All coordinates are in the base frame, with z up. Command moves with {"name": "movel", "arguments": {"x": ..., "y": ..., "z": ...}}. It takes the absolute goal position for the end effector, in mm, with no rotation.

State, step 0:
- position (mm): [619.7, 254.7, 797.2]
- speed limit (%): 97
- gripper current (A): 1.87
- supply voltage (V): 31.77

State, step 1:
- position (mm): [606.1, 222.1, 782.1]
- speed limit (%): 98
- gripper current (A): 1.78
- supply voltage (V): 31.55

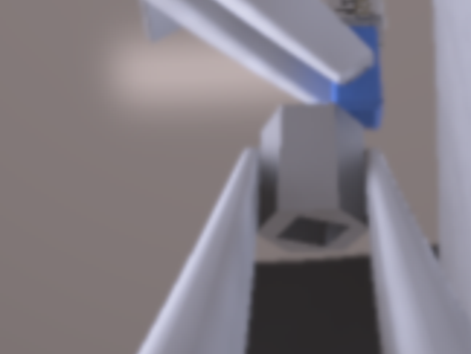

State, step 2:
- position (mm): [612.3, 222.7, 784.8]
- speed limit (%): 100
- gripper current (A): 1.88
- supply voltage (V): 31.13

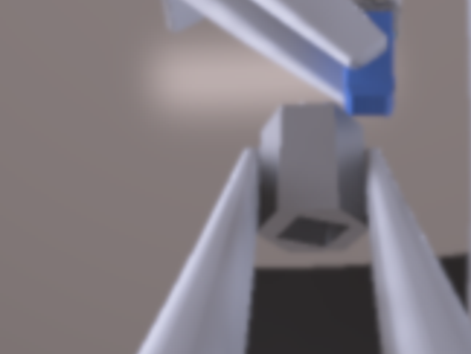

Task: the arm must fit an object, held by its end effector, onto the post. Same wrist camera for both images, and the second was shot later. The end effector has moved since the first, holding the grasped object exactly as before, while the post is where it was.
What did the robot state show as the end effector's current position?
[612.3, 222.7, 784.8]
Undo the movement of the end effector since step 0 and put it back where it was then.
{"name": "movel", "arguments": {"x": 619.7, "y": 254.7, "z": 797.2}}
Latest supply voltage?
31.13 V
